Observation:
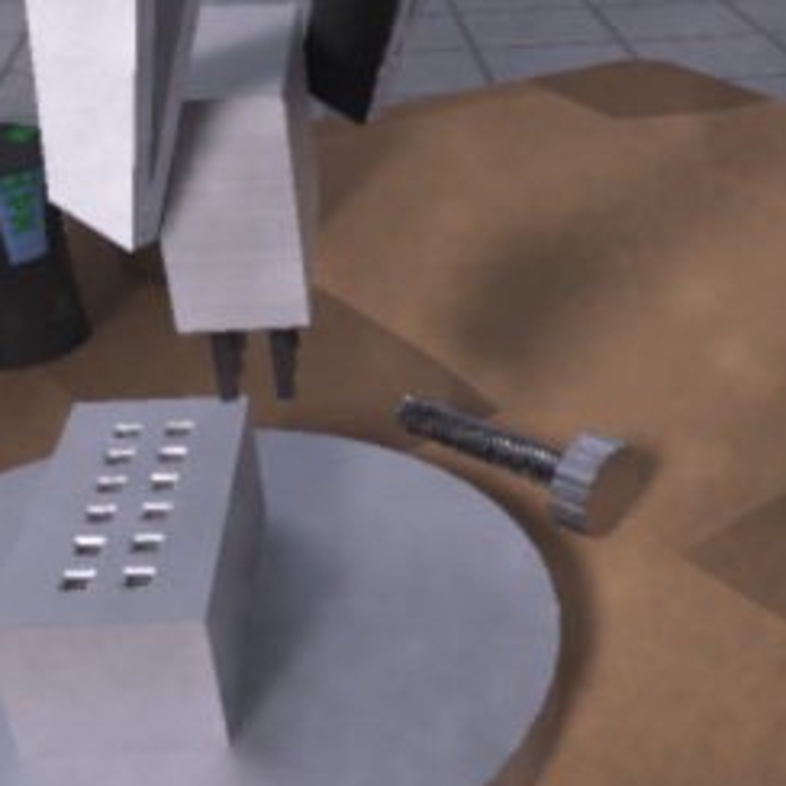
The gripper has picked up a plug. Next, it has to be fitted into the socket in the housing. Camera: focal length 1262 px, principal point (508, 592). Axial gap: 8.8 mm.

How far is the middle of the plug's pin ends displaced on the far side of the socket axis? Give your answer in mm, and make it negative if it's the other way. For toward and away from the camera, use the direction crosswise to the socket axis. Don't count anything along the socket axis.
12.2

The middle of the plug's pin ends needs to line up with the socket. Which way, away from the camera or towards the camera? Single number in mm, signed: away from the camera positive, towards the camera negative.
-12.2

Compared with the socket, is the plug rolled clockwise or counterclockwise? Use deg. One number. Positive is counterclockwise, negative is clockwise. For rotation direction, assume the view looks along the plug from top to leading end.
1

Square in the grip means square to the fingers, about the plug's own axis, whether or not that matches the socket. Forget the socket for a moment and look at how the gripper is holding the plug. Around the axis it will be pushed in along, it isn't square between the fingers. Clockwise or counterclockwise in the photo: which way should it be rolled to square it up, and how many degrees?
clockwise, 31 degrees

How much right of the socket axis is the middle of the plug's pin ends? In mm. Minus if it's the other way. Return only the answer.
15.2
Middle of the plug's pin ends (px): (266, 335)
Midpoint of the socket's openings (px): (131, 498)
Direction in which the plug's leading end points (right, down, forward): [0.01, 0.80, 0.60]
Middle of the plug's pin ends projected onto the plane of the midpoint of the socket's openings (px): (277, 413)
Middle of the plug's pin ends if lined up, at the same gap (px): (112, 415)
